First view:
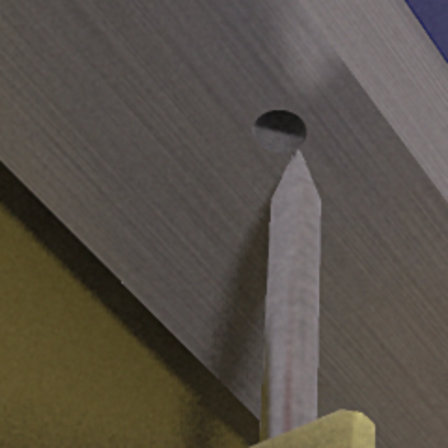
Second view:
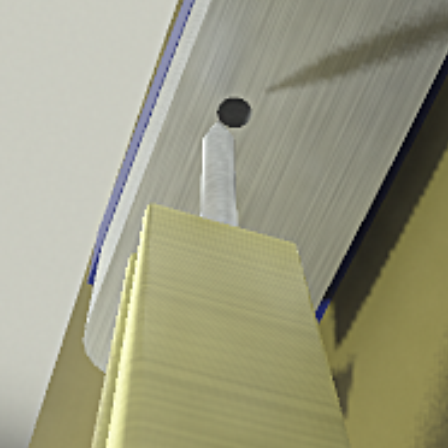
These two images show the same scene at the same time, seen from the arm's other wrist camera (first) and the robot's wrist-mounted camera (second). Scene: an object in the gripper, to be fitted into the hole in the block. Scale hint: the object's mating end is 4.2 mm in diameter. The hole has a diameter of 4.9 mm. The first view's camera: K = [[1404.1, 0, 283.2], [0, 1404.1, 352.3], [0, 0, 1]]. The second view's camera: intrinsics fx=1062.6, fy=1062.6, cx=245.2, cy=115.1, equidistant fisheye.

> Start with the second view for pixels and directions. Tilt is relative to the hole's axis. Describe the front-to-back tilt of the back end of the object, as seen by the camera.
Leaning toward the camera

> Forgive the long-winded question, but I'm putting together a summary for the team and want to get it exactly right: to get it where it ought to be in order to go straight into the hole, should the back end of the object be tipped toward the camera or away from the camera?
Away

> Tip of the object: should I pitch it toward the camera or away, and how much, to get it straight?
Toward, 3.4°

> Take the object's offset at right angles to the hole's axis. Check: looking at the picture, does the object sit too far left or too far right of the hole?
Too far left

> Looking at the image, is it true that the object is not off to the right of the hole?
Yes

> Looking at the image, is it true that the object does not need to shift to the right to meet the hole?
No

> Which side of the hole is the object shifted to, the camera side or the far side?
The camera side, 0.7 mm.

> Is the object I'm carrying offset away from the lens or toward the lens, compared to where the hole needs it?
It's offset toward the lens.

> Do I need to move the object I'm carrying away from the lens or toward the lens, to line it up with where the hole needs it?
I need to move it away from the lens.
